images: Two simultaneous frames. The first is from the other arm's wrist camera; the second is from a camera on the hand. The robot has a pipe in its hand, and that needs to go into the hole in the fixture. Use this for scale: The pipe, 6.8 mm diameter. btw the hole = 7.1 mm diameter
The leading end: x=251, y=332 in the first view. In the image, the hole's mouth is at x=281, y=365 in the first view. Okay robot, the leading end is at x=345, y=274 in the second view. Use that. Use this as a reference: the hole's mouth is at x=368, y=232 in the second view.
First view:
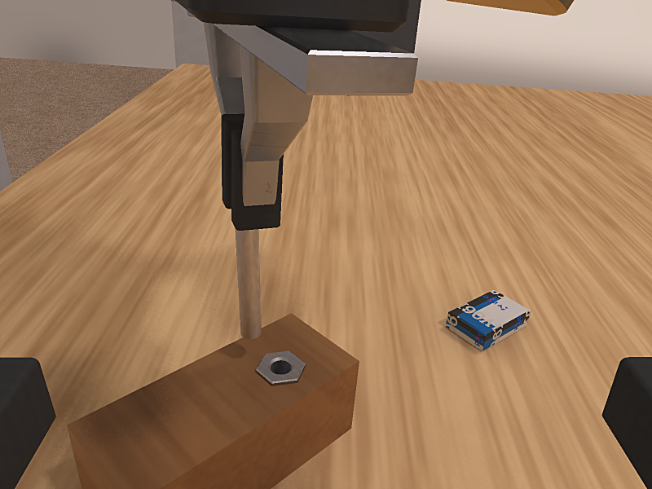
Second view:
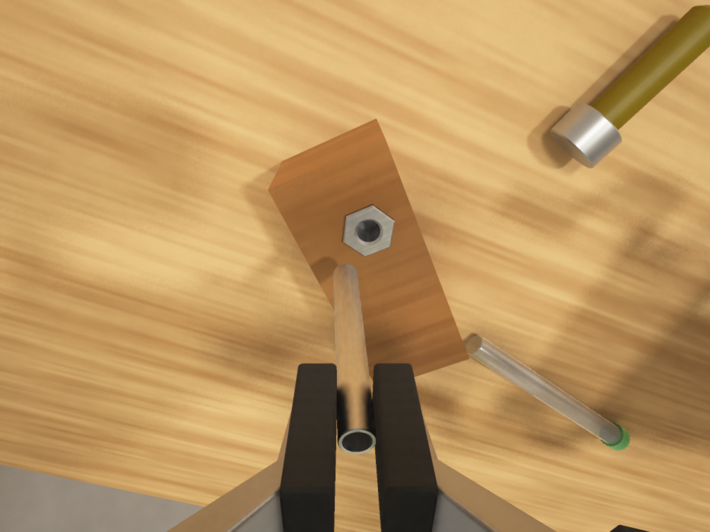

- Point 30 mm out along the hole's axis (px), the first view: x=283, y=290
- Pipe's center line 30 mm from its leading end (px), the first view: x=248, y=255
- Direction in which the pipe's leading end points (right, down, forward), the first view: [-0.04, 0.86, 0.51]
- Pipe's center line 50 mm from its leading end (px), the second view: x=355, y=414
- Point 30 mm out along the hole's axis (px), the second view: x=376, y=283
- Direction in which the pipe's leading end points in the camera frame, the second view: [-0.05, -0.51, 0.86]
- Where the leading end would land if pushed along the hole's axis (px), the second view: x=345, y=257
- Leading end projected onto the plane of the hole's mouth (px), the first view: x=251, y=356
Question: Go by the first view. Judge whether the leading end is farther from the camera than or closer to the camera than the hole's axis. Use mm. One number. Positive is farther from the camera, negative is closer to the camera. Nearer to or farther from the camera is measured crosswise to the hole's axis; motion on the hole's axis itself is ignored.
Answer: 4.7
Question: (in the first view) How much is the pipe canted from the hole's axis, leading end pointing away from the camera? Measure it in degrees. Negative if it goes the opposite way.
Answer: 2
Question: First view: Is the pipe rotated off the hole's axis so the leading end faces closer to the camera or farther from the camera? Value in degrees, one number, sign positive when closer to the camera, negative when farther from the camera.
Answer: -2
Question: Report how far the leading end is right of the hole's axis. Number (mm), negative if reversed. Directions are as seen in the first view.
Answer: -10.0
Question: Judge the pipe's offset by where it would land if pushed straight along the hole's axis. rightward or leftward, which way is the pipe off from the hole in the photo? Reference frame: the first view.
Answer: leftward
